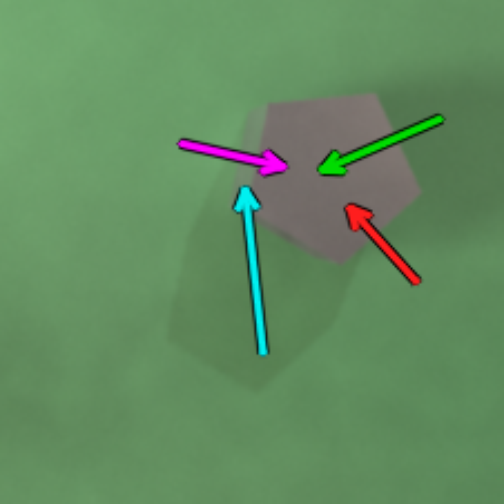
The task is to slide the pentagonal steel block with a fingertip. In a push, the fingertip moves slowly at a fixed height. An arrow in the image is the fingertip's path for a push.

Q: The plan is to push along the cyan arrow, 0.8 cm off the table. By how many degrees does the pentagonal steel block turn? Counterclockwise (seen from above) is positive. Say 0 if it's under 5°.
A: -34
